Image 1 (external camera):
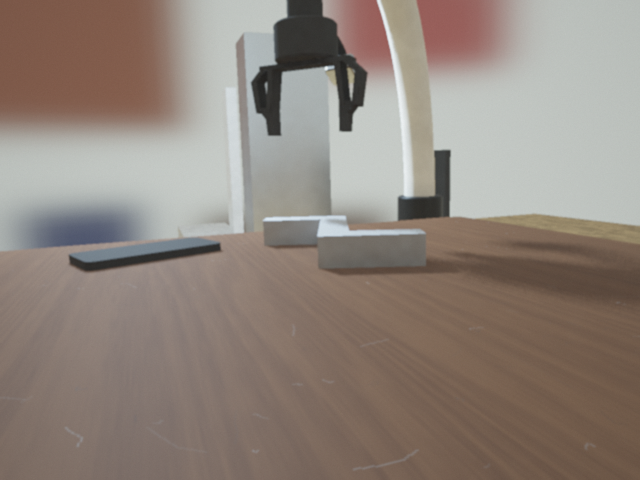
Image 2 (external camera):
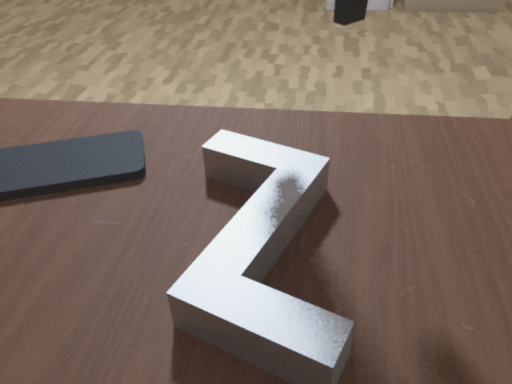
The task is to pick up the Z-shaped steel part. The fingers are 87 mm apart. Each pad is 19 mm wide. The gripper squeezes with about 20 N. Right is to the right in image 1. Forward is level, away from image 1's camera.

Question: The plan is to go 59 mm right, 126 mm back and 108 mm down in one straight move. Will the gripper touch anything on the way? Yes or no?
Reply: Yes
